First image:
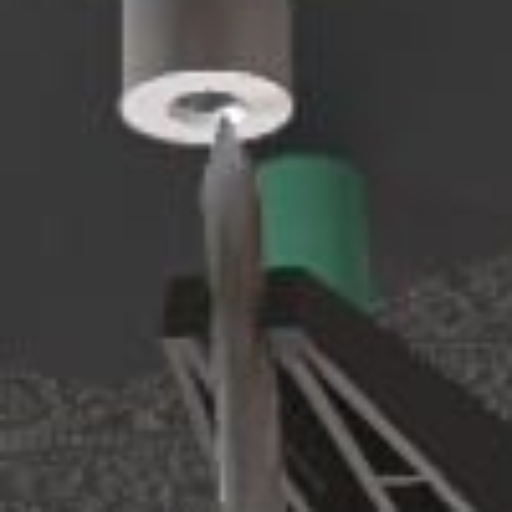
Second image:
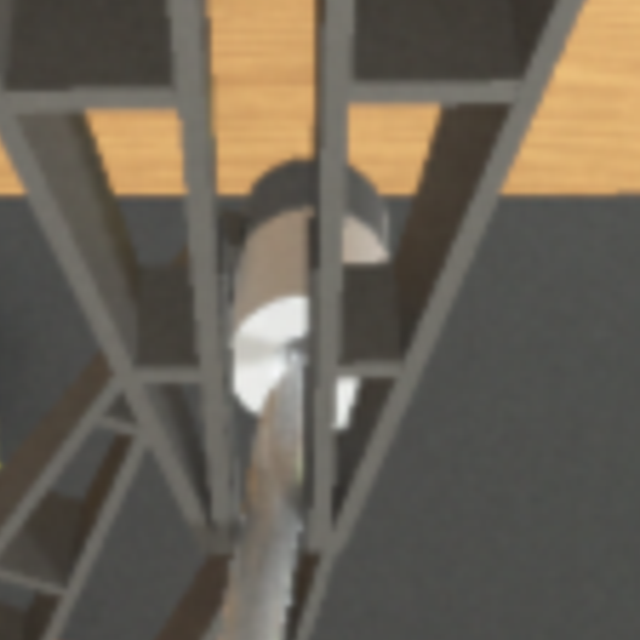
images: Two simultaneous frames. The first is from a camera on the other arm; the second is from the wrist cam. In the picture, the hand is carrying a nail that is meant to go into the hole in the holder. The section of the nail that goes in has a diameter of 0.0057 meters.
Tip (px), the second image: [298, 352]

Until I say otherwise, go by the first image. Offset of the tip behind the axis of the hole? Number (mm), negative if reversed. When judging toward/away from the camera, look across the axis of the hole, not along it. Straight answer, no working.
1.2

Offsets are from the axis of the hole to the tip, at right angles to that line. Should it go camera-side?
Yes.
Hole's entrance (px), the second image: [310, 365]
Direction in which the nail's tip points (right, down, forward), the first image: [-0.05, -0.81, 0.58]
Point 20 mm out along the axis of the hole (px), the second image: [307, 488]
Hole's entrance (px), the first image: [207, 108]
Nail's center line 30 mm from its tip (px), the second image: [261, 570]
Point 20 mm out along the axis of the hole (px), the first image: [209, 298]

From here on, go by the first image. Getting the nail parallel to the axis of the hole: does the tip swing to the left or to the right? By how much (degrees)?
Right, 3 degrees

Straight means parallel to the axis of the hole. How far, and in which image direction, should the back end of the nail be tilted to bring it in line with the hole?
3° to the left

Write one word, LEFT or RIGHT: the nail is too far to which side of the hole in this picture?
RIGHT

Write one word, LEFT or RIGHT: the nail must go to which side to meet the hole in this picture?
LEFT
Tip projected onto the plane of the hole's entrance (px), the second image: [298, 351]

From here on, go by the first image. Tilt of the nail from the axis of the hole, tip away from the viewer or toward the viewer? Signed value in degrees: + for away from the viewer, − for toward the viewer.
8

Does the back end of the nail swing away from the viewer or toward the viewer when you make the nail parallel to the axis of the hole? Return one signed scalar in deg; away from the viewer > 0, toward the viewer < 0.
8
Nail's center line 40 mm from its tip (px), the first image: [254, 501]
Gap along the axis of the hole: 0.2 mm
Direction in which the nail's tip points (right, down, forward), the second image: [0.13, -0.77, 0.62]
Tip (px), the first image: [225, 115]
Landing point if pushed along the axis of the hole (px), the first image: [225, 113]

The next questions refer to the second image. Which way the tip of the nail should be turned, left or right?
It should be turned to the left.

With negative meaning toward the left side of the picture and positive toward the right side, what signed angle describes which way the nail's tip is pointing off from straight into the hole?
+5°
